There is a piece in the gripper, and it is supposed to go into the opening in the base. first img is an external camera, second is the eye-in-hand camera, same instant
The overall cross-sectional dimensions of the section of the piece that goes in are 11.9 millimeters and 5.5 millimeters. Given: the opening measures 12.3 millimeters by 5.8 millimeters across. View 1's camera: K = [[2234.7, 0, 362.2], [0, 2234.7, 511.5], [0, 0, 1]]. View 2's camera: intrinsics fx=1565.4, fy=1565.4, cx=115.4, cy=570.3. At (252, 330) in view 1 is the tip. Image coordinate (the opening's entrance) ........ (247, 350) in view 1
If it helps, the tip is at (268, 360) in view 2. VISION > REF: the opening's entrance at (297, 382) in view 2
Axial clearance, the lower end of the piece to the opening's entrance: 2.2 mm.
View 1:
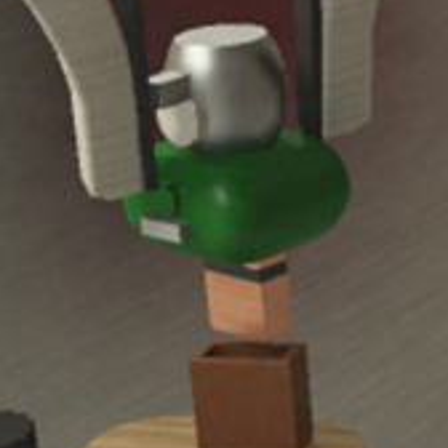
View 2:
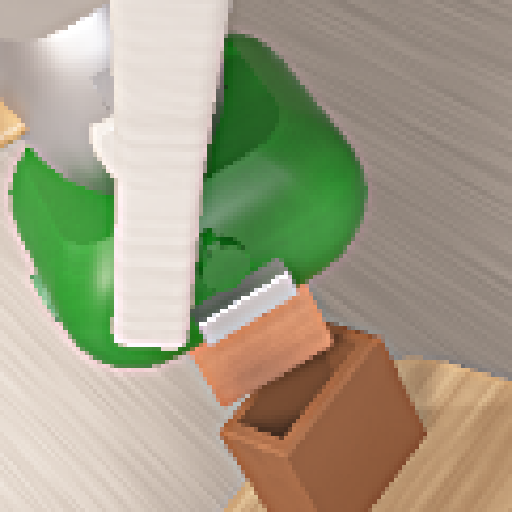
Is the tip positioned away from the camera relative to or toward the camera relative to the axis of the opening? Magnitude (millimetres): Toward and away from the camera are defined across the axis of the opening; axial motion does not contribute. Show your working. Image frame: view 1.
View 1: tip at (252, 330), opening at (247, 350)
View 2: tip at (268, 360), opening at (297, 382)
Let g be the gap along the axis, d the offset away from view 1's camera, and s the offset to the right in view 1
s ≈ 0.9 mm
In view 1 it looks 2.9 mm out along the axis: 0.94 g + 0.33 d = 2.9
In view 2 it looks -1.4 mm across the axis (right is positive): -0.78 d + 0.63 s = -1.4
Solving: g = 2.2 mm, d = 2.5 mm
So: 2.5 mm away
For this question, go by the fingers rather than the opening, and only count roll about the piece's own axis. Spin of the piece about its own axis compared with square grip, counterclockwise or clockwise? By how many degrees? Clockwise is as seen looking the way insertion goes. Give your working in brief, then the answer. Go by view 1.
Across its tip, its midline runs from (239, 335) to (264, 325)
Square in the fingers, that would run from (235, 334) to (268, 327)
So it's rolled about 25° counterclockwise
So: 25° counterclockwise
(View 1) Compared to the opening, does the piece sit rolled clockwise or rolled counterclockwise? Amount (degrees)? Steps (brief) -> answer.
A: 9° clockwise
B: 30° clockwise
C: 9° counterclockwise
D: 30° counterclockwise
Across its tip, its midline runs from (239, 335) to (264, 325)
Matched to the opening, that would run from (246, 336) to (257, 324)
So it's rolled about 30° clockwise
So: B
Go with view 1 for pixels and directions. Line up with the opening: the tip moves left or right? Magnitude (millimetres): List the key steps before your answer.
Tip at (252, 330), opening at (247, 350)
Gap along the axis ≈ 2.2 mm
Pushed straight in, it lands at (253, 344)
Its miss has a component of 6.0 px right
Scale that way ≈ 6.81 px/mm
Offset = 6.0 / 6.81 = 0.9 mm
So: 0.9 mm left
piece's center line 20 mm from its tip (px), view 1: (238, 199)
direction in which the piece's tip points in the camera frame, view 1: [0.08, 0.90, 0.42]
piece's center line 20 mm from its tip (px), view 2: (186, 208)
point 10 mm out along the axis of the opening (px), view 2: (258, 310)
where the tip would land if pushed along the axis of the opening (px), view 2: (277, 375)
